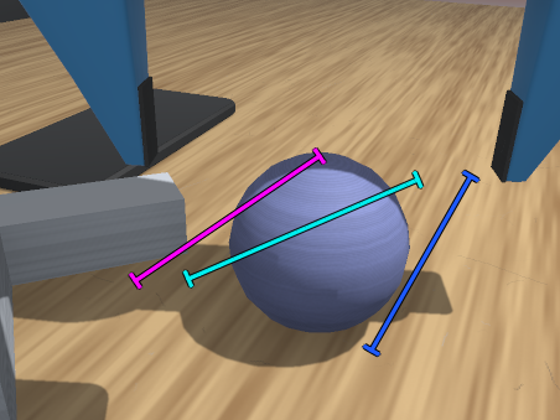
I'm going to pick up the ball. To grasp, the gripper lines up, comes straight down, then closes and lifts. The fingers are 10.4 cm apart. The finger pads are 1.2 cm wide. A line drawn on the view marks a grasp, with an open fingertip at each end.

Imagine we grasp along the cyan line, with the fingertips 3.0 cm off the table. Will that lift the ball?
Yes
